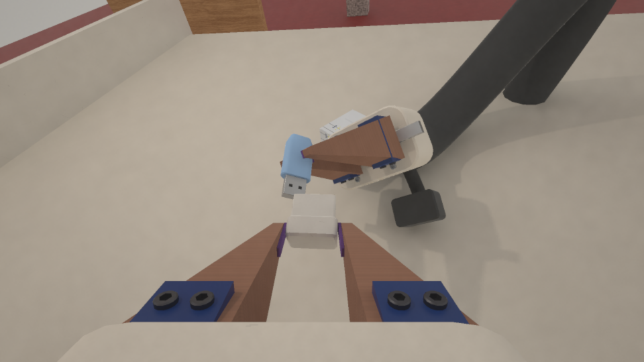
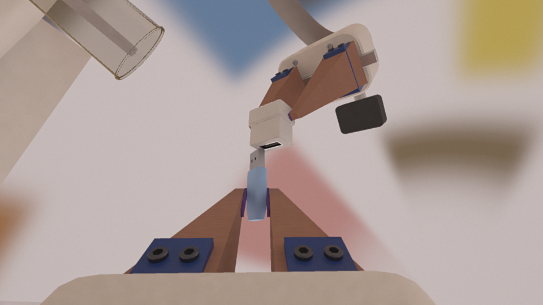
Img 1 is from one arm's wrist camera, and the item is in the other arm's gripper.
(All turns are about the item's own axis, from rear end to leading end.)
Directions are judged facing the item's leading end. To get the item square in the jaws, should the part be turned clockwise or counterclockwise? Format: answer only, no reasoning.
clockwise
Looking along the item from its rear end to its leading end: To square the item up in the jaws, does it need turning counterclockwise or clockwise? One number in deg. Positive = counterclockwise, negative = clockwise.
27
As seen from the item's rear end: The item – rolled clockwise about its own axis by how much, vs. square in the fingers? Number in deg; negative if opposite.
27
